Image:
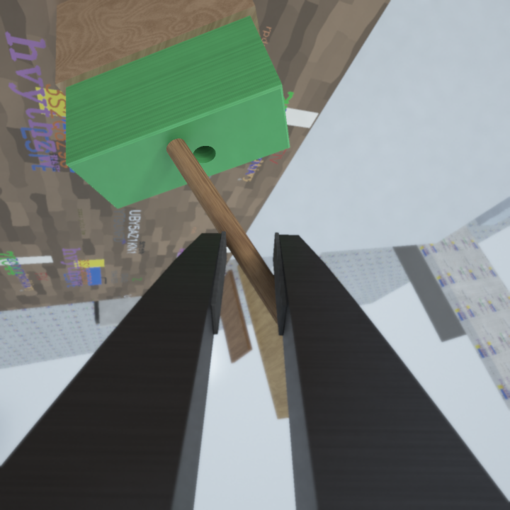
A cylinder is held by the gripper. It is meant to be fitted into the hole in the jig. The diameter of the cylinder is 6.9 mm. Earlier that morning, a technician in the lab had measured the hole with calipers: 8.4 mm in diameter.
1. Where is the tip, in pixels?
(175, 146)
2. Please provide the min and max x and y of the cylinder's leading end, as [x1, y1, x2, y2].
[166, 138, 185, 154]
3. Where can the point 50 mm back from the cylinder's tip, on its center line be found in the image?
(255, 269)
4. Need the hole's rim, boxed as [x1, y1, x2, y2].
[192, 145, 215, 163]
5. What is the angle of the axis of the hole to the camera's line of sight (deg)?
46 degrees
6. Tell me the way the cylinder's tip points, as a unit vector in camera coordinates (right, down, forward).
[-0.53, -0.81, 0.25]
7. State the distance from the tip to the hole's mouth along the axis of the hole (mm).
1 mm
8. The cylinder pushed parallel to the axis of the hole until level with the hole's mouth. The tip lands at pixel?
(175, 143)
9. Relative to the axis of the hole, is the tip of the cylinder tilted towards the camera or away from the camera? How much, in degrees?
towards, 8 degrees
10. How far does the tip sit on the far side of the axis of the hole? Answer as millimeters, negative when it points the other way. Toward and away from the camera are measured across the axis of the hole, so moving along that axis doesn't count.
-7
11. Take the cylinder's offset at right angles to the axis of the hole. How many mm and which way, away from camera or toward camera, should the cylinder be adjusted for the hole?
7 mm away from the camera.
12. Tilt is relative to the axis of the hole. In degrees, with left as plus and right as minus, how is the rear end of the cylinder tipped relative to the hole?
-18°
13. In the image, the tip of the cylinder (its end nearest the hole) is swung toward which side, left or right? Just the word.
left
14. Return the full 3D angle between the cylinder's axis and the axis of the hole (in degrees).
19 degrees
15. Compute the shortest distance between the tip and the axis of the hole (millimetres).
12 mm
